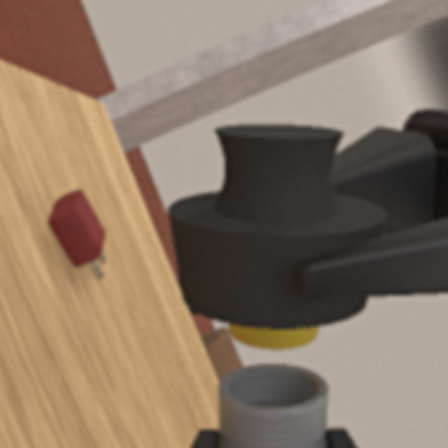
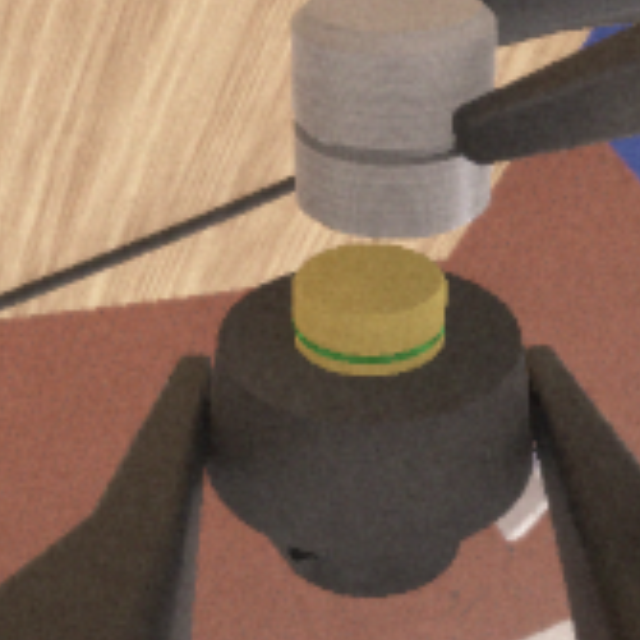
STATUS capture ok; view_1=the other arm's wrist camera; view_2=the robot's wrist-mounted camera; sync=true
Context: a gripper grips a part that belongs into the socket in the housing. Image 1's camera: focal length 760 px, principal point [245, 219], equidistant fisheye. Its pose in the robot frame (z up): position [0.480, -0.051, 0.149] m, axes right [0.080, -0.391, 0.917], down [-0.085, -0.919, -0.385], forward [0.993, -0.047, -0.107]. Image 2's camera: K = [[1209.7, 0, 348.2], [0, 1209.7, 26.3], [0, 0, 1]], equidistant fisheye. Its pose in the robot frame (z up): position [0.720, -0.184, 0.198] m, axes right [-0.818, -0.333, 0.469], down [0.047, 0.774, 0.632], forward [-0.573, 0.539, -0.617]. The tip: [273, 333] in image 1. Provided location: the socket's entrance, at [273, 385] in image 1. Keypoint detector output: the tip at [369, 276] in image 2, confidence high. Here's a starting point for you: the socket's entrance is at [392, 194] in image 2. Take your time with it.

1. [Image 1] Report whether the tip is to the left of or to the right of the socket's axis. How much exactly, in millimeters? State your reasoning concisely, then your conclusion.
Tip at [273, 333], socket at [273, 385]
Gap along the axis ≈ 10.6 mm
Pushed straight in, it lands at [273, 378]
Its miss has a component of 0.4 px left
Scale that way ≈ 4.71 px/mm
Offset = 0.4 / 4.71 = 0.1 mm
Final answer: 0.1 mm left

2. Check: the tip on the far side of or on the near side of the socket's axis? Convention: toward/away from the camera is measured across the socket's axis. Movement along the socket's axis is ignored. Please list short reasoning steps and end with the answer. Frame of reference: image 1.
Image 1: tip at [273, 333], socket at [273, 385]
Image 2: tip at [369, 276], socket at [392, 194]
Let g be the gap along the axis, d the offset away from image 1's camera, and s the offset to the right in image 1
s ≈ -0.1 mm
In image 1 it looks 10.9 mm out along the axis: 0.9 g + 0.44 d = 10.9
In image 2 it looks -2.7 mm across the axis (right is positive): -0.83 d + 0.56 s = -2.7
Solving: g = 10.6 mm, d = 3.2 mm
Final answer: far side

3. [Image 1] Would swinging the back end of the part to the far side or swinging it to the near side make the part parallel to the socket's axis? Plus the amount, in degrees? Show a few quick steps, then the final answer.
If it were straight, the part would be seen about 68° from end-on
It's seen about 68° from end-on
Its back end leans 68 - 68 = 0°
Final answer: 0°

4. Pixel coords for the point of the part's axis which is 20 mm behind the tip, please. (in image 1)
[276, 241]

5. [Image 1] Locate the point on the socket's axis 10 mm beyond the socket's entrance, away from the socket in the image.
[273, 341]

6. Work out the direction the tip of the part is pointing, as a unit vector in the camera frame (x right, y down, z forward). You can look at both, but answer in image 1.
[-0.02, 0.97, 0.23]

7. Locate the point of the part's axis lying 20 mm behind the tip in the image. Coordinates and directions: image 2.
[369, 408]

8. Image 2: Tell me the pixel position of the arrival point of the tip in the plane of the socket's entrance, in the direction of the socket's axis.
[369, 200]
